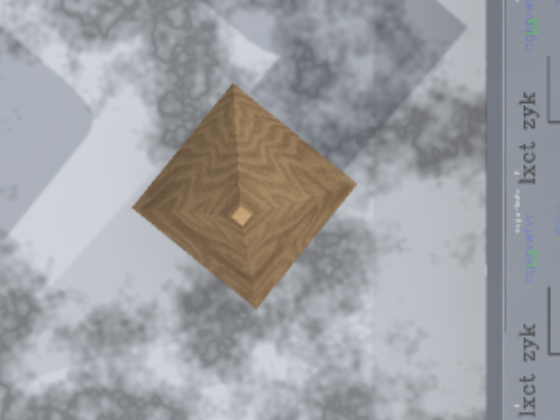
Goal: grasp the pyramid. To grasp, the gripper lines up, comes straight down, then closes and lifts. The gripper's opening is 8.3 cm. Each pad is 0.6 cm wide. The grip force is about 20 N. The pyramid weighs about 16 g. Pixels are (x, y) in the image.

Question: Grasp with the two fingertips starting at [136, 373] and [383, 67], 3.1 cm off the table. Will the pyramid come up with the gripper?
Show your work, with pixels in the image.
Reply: Way in: clear.
The fingers overlap it by 1.9 cm from their tips.
Width at the pads: 1.6 cm
Once gripped, the pads press on it about 20° from head-on.
Weight: about 16 g
Center of mass: [243, 200], 0.5 cm horizontally from the middle of where it's gripped
The pads can hold that.
Answer: Yes
